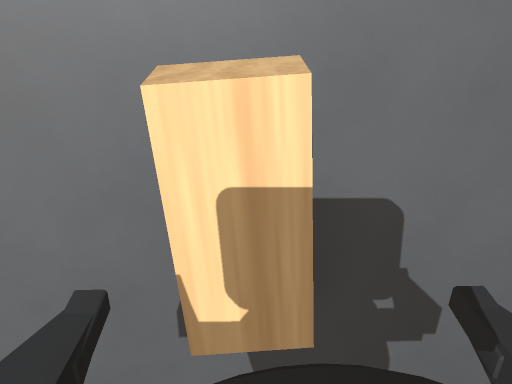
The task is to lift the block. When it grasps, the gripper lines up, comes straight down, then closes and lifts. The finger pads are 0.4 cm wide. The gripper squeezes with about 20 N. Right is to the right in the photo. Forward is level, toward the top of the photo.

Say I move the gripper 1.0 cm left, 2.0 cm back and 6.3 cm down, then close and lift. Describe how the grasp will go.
It's held firmly, and lifts cleanly.

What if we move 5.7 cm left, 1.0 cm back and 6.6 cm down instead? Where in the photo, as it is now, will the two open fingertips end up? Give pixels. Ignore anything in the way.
(12, 210) and (236, 209)
